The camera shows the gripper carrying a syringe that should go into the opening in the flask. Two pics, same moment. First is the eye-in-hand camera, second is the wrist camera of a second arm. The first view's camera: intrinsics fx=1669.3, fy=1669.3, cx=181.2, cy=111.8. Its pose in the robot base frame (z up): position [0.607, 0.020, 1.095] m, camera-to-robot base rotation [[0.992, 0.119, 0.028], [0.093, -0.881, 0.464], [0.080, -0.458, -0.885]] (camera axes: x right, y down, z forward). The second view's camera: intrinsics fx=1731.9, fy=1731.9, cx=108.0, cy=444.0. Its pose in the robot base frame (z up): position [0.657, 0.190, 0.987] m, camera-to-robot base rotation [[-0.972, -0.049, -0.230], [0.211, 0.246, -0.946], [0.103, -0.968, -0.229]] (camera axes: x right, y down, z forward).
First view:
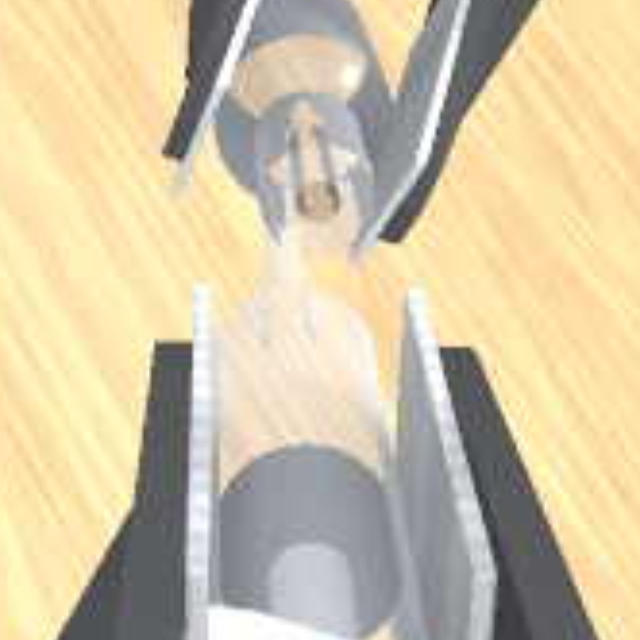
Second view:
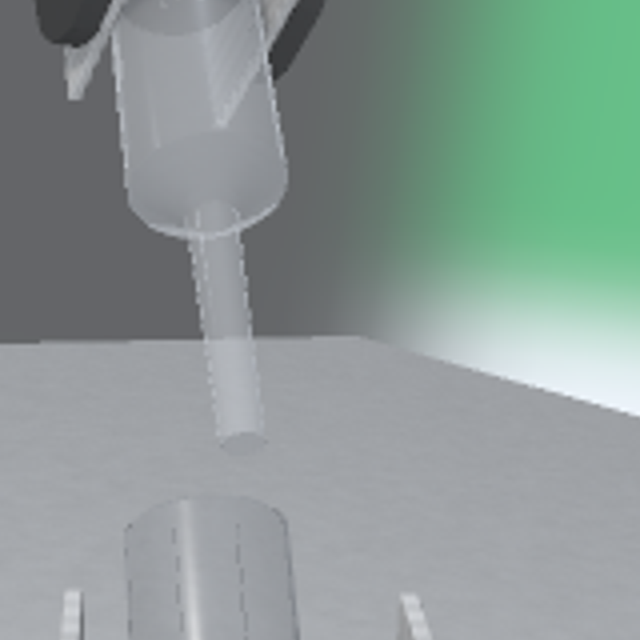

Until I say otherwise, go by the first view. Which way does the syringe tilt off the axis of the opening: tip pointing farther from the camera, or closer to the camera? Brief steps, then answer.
Tip at [280, 235]
50 mm back along its center line: [309, 569]
If it were straight, that would be at [305, 511]
The difference has a component of 59.5 px farther from the camera
At about 15.27 px/mm, that's 59.5 / 15.27 = 3.9 mm
Its rear end leans asin(3.9 / 50) = 4° that way, so its tip points closer to the camera
Final answer: closer
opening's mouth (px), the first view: [318, 202]
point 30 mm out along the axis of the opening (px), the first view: [338, 325]
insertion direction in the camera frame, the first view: [0.03, -0.25, 0.97]
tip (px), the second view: [242, 444]
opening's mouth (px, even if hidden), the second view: [205, 528]
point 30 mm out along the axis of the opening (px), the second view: [177, 162]
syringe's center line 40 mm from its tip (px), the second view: [185, 28]
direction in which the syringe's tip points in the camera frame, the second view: [0.07, 0.84, -0.54]
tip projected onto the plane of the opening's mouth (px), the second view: [251, 539]
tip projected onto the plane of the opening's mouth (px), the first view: [278, 209]
